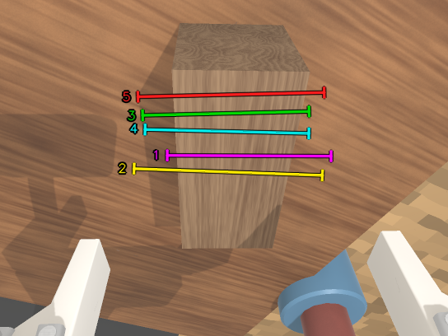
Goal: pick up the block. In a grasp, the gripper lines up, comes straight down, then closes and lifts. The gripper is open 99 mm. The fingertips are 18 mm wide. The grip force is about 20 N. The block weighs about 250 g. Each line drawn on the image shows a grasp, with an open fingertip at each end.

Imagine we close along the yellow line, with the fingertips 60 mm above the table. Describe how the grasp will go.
It's held firmly, and lifts cleanly.
